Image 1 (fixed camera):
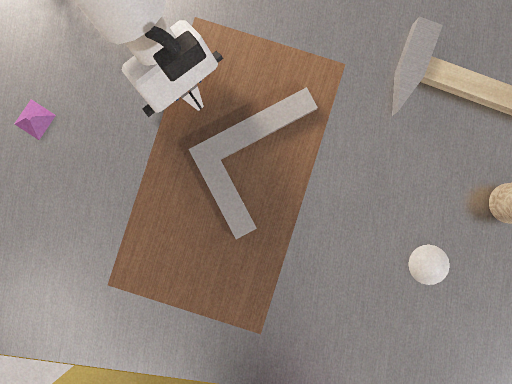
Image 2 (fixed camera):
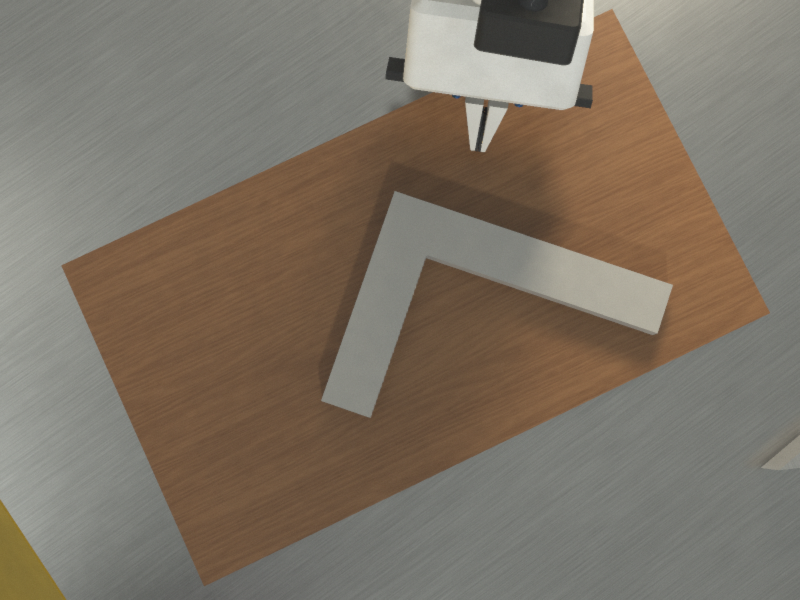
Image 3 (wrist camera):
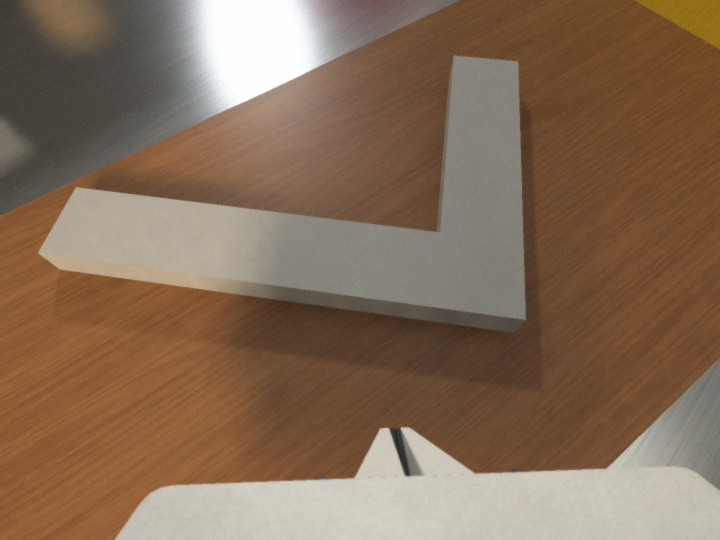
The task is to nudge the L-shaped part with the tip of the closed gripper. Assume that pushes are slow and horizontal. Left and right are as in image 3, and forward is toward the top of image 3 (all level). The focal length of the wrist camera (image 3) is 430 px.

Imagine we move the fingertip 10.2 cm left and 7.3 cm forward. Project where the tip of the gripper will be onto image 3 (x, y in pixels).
[116, 230]

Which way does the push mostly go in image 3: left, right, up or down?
left

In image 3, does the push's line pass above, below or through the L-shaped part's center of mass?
Below it

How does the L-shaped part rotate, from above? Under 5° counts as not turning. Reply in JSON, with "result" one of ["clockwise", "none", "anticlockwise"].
{"result": "clockwise"}

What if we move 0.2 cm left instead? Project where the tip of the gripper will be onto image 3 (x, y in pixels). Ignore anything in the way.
[386, 437]

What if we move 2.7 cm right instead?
[486, 437]
